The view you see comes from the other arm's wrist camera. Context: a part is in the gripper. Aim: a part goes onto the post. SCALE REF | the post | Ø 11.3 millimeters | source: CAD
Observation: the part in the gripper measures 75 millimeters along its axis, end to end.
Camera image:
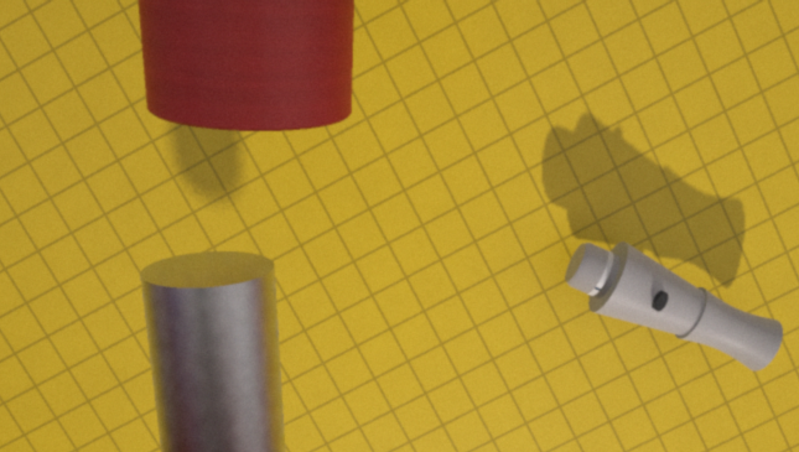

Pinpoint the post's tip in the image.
[208, 268]
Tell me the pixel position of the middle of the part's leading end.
[251, 110]
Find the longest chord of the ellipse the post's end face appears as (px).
134
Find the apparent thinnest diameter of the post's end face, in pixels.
36
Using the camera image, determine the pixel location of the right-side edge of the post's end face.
[274, 264]
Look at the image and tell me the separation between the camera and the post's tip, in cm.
6.8 cm
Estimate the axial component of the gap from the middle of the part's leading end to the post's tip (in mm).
12.3
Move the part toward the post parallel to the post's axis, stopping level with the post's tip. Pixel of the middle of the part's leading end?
[259, 233]
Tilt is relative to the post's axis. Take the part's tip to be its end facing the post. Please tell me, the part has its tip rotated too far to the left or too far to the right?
Too far to the left.
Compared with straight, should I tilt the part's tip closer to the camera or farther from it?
Closer to the camera.
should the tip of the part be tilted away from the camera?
no
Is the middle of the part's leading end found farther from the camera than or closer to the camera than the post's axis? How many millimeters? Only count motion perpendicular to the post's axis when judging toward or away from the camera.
11.6 mm farther
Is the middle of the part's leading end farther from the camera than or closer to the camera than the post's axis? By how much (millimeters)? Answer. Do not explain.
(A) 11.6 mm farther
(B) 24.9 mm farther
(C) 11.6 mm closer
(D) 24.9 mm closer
A
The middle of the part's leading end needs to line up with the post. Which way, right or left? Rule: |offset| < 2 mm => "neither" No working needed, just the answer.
Left
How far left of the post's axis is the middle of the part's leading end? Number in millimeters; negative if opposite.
-4.9
